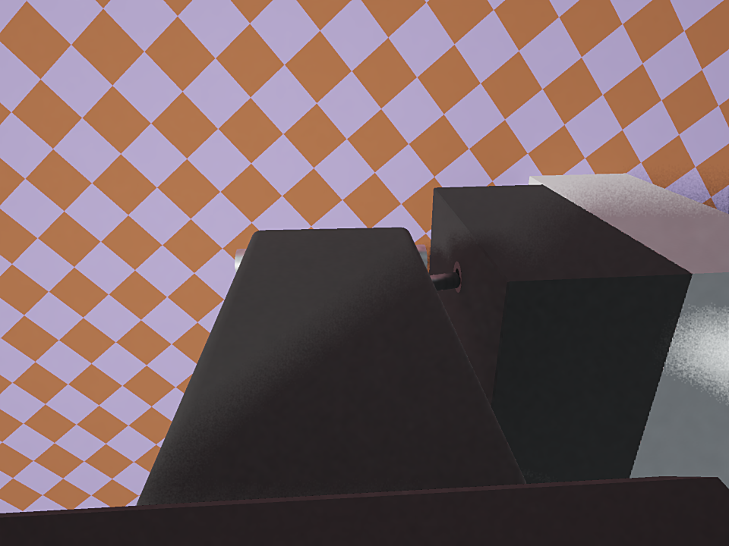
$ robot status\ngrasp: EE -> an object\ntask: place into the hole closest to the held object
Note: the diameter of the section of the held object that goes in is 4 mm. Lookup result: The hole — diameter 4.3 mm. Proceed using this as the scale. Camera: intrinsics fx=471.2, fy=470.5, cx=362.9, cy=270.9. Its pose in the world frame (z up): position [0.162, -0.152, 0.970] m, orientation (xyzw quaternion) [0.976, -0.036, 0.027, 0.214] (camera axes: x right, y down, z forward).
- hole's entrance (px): [457, 276]
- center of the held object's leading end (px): [457, 279]
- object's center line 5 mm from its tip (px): [439, 282]
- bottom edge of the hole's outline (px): [457, 285]
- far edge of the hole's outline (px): [455, 277]
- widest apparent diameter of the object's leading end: 11 px
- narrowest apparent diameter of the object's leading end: 6 px
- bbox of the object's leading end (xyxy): [454, 274, 460, 285]
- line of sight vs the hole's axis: 75.5°
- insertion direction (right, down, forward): [1.00, -0.04, 0.06]
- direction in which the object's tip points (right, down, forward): [0.94, -0.12, 0.31]

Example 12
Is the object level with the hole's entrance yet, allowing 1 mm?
yes
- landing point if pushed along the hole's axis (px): [459, 279]
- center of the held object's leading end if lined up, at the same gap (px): [455, 277]
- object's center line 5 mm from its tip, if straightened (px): [437, 280]

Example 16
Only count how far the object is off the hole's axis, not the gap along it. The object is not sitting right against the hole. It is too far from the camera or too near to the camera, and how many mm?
Too near to the camera, by 2.1 mm.

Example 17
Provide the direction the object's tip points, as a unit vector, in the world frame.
[0.96, -0.08, -0.27]

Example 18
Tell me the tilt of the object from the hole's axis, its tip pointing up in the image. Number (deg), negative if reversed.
5.2

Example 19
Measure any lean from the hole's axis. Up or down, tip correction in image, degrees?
Down 5.2°

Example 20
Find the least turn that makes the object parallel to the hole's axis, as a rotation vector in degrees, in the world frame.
[-1, -16, 2]

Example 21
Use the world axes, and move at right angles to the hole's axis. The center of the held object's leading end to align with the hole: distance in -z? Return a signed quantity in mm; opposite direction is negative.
2.2

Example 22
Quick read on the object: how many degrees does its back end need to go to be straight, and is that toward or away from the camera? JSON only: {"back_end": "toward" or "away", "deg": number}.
{"back_end": "away", "deg": 15.0}
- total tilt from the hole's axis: 15.8°
